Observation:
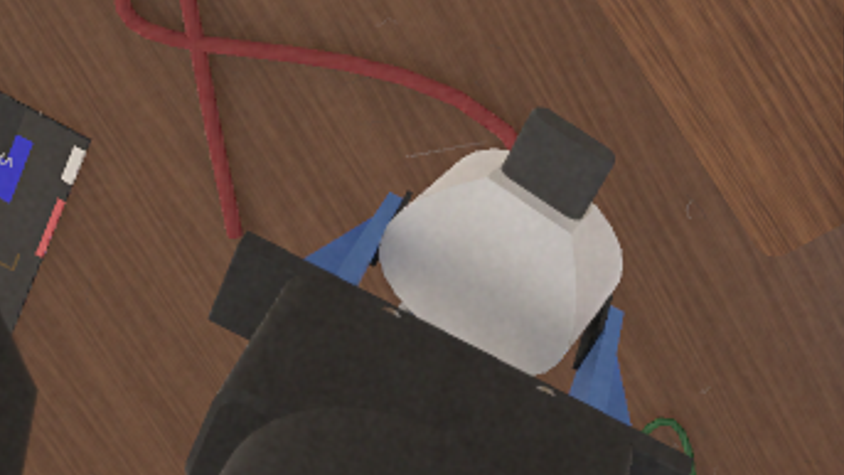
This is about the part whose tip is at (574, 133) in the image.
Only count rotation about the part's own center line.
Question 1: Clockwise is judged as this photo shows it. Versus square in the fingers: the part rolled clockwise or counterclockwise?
clockwise
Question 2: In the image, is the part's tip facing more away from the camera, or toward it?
toward
